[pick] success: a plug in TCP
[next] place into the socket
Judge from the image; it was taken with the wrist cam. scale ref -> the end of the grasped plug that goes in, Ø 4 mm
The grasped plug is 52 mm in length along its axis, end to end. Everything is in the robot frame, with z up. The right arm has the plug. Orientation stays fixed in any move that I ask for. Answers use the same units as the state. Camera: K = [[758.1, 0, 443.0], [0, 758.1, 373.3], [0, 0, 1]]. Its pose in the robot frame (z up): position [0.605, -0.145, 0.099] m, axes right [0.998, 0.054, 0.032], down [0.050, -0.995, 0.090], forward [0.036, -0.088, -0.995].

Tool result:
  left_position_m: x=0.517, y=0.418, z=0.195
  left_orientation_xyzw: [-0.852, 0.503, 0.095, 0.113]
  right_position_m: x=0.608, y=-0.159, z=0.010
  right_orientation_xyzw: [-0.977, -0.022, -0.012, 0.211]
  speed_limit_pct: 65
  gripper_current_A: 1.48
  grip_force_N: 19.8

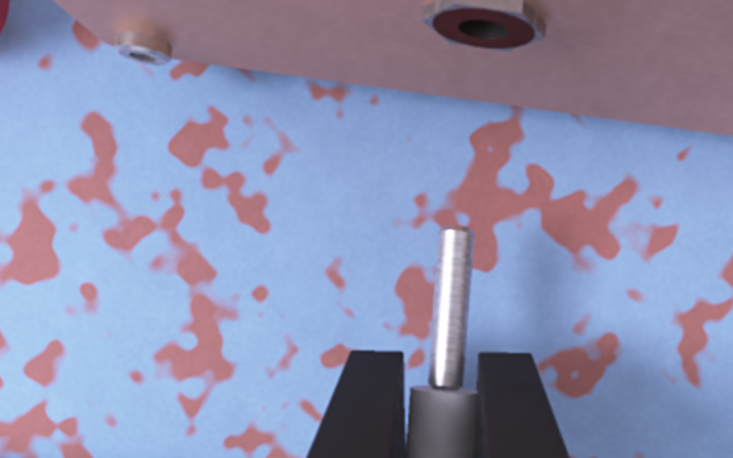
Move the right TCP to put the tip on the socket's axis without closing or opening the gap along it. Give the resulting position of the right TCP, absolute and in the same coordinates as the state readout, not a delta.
x=0.607, y=-0.159, z=0.028

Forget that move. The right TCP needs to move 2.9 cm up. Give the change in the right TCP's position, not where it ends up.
x=0.000, y=0.000, z=0.029
